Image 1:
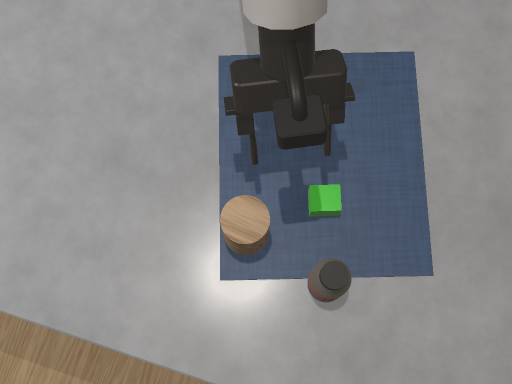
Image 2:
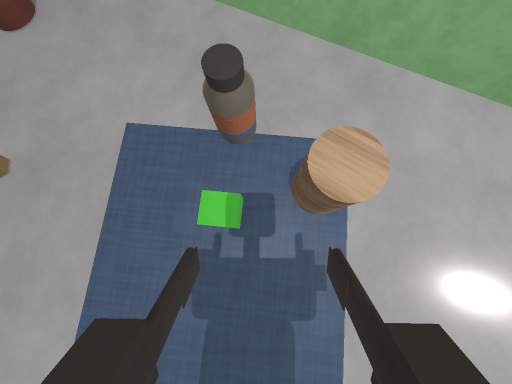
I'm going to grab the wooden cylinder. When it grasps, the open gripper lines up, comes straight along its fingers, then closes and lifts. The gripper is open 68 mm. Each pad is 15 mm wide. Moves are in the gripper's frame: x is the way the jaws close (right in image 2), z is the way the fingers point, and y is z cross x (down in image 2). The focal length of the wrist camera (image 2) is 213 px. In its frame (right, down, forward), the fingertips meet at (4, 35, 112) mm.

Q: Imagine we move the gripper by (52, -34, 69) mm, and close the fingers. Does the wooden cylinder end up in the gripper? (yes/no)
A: yes

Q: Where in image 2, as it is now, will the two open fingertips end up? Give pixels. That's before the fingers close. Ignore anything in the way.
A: (285, 167) and (374, 166)

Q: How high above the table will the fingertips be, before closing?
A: 49 mm

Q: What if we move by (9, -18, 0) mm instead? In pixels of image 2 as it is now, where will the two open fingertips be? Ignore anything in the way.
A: (213, 228) and (350, 228)

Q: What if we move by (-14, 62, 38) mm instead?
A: (202, 294) and (288, 295)

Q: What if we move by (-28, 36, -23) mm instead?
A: (135, 349) and (274, 352)

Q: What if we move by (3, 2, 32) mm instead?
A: (217, 231) and (318, 231)
